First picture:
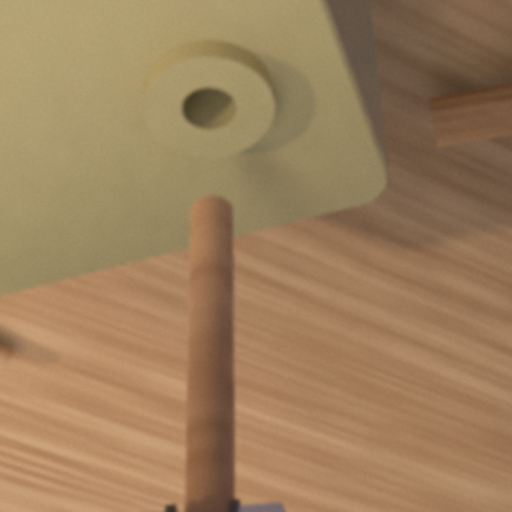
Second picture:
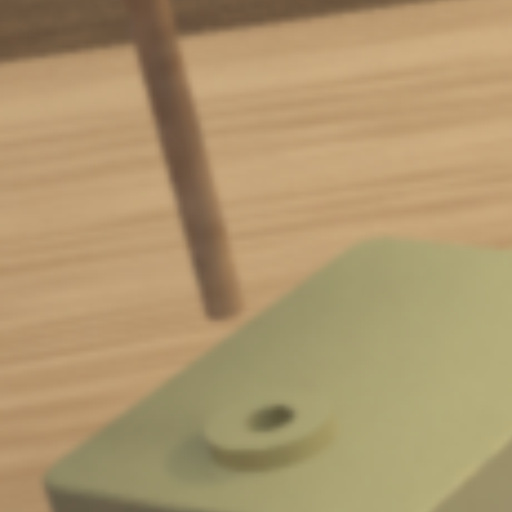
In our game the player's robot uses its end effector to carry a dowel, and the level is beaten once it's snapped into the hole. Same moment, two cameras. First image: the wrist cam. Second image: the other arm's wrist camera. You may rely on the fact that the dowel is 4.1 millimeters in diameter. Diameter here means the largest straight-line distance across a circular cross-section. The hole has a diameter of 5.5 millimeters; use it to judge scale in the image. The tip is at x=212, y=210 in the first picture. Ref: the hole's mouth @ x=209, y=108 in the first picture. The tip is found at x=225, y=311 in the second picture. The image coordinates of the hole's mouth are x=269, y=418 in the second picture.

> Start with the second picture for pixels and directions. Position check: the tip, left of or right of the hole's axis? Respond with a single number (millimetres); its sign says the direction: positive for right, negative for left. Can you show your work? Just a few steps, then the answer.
Tip at x=225, y=311, hole at x=269, y=418
Gap along the axis ≈ 11.7 mm
Pushed straight in, it lands at x=253, y=413
Its miss has a component of 13.9 px left
Scale that way ≈ 10.04 px/mm
Offset = 13.9 / 10.04 = 1.4 mm
Answer: -1.4
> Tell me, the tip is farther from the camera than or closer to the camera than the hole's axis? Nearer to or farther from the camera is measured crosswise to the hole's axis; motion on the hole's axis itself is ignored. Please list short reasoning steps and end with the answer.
The second picture: tip at x=225, y=311, hole at x=269, y=418
The first picture: tip at x=212, y=210, hole at x=209, y=108
Let g be the gap along the axis, d the offset away from the second picture's camera, and s the offset to the right in the second picture
s ≈ -1.4 mm
In the second picture it looks 11.5 mm out along the axis: 0.9 g + 0.44 d = 11.5
In the first picture it looks 0.3 mm across the axis (right is positive): -0.44 d - 0.9 s = 0.3
Solving: g = 11.7 mm, d = 2.2 mm
Answer: Farther
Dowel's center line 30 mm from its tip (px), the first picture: x=210, y=472
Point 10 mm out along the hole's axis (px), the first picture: x=208, y=179
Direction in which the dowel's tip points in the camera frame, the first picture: [-0.02, -0.76, 0.65]
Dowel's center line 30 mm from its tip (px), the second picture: x=152, y=27
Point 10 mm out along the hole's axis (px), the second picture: x=246, y=331
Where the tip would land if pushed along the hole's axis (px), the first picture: x=212, y=127
